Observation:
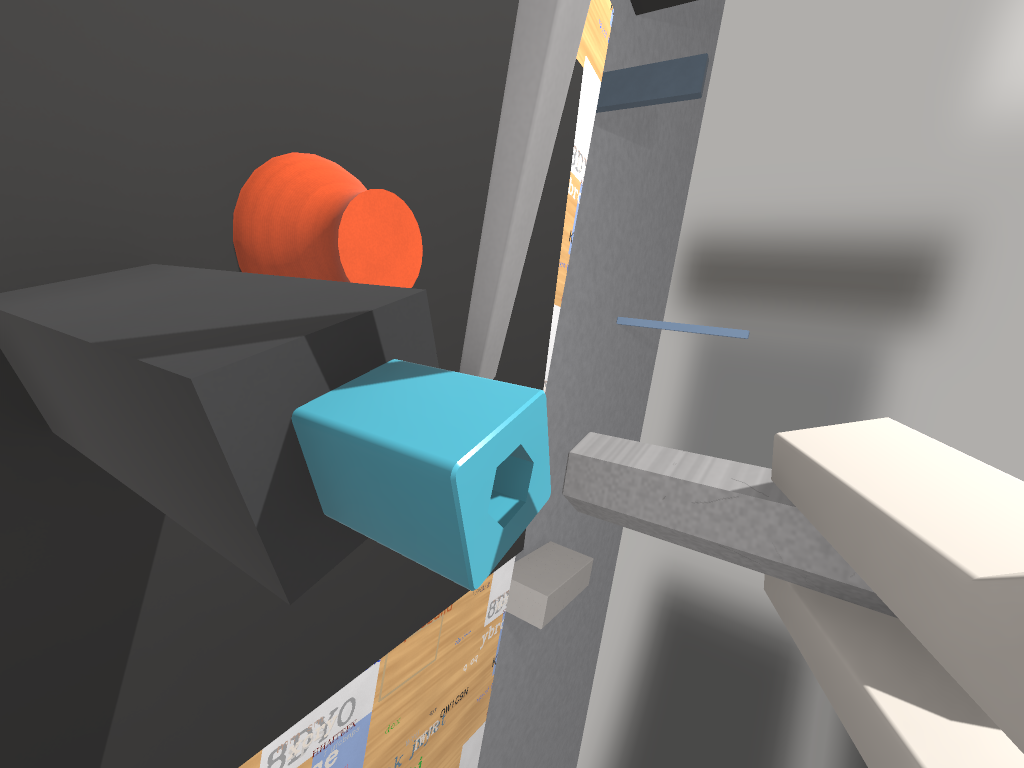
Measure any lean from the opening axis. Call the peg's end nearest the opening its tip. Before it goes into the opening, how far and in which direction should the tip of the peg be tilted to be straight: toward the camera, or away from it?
8° toward the camera
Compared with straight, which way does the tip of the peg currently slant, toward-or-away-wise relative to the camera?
Away from the camera
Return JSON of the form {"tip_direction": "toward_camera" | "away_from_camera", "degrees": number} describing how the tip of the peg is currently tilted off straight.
{"tip_direction": "away_from_camera", "degrees": 8}
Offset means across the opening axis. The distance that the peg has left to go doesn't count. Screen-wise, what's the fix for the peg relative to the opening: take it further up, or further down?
Take it further down on the screen.
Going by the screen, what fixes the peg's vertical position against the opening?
Bring it lower
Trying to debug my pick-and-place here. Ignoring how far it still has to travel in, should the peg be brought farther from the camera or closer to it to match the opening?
Closer
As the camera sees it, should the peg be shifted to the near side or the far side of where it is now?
the near side
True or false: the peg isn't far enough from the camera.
False
